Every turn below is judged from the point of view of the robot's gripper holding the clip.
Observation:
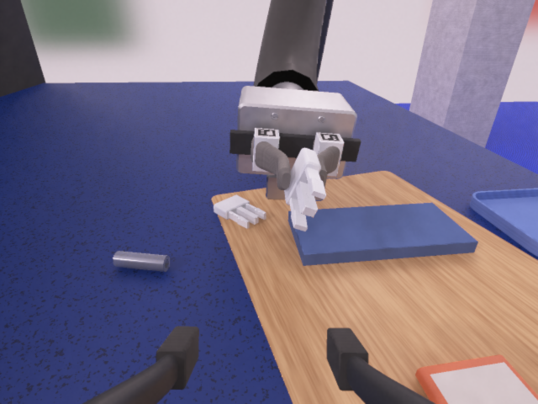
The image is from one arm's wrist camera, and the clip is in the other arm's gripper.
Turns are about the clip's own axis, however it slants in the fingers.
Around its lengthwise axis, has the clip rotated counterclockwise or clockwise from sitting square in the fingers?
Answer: counterclockwise

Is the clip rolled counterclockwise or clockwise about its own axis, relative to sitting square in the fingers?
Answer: counterclockwise
